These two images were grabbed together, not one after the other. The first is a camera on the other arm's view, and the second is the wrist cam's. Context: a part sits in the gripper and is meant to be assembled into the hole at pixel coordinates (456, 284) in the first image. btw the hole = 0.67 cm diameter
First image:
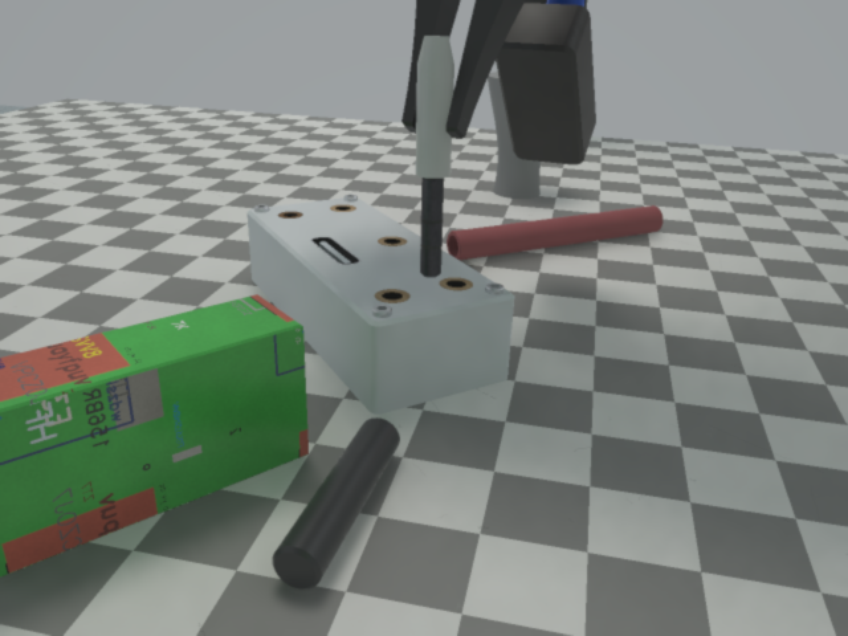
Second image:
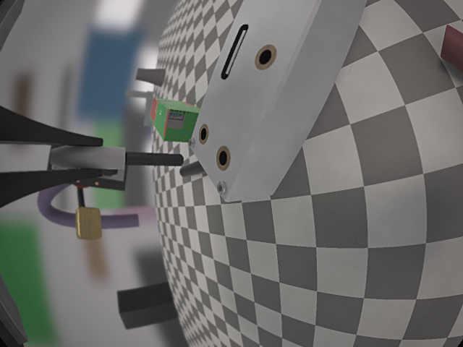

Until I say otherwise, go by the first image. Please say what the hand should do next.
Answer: Swing the part's back end 2° nearer to the camera, pivoting on its tip. Shift the part 8 mm to the right and 21 mm further from the camera. Then slide it straight in.
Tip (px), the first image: (430, 275)
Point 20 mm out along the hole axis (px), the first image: (459, 225)
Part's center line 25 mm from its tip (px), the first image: (432, 192)
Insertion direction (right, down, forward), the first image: [-0.03, 0.91, 0.42]
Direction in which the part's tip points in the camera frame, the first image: [-0.02, 0.92, 0.39]
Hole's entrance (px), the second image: (223, 158)
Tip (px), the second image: (182, 160)
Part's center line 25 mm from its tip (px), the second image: (134, 158)
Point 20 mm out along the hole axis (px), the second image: (180, 157)
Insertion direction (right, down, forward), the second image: [0.80, -0.01, 0.60]
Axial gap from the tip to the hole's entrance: 11 mm
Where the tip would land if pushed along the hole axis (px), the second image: (200, 160)
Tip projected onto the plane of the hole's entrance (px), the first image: (429, 308)

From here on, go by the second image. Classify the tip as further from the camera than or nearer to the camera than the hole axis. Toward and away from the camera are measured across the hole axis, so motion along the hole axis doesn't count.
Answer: Further

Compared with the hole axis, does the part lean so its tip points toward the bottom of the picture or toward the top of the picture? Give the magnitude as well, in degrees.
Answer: Down, 1°

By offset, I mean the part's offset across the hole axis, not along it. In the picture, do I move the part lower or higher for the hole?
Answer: Move it higher in the picture.

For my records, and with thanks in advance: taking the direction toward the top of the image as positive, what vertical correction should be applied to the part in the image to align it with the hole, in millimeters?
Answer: +1 mm
